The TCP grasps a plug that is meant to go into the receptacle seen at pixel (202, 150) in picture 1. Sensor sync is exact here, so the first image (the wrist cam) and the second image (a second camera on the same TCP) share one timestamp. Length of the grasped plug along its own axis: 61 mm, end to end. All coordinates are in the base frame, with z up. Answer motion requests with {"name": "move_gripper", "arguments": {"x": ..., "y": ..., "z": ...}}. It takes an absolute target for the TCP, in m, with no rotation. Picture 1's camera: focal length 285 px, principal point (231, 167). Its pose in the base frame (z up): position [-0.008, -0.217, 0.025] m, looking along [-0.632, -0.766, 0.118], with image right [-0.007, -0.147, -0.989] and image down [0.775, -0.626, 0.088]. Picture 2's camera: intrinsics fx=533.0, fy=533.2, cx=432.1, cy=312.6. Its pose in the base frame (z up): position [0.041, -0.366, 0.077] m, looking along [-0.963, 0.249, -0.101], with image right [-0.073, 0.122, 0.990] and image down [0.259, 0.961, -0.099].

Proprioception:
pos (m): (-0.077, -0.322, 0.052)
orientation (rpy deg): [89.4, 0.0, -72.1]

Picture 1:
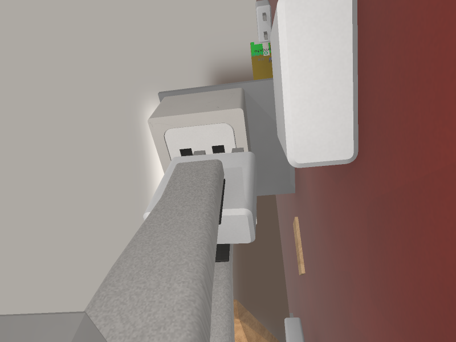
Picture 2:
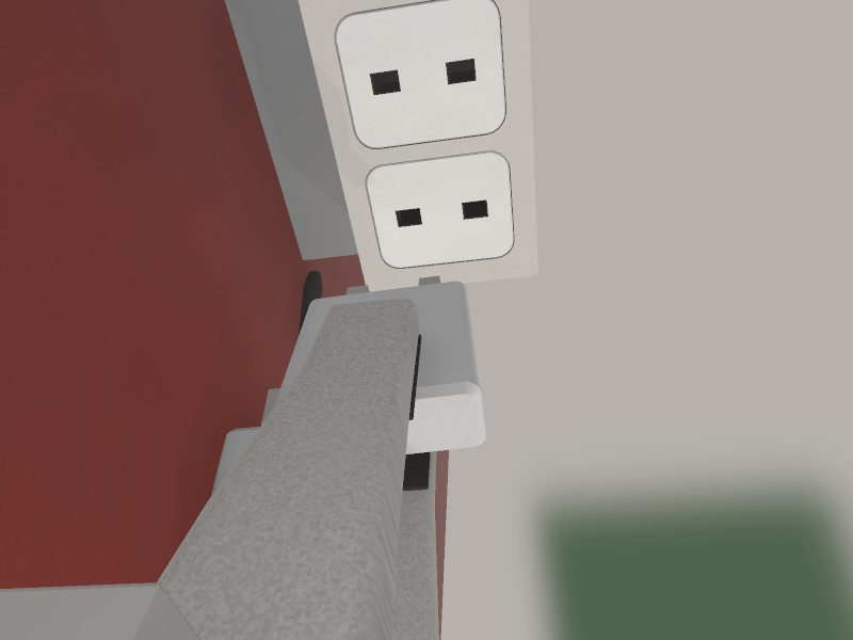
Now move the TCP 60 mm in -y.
{"name": "move_gripper", "arguments": {"x": -0.077, "y": -0.382, "z": 0.052}}
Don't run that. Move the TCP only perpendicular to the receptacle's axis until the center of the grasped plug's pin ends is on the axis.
{"name": "move_gripper", "arguments": {"x": -0.073, "y": -0.333, "z": 0.068}}
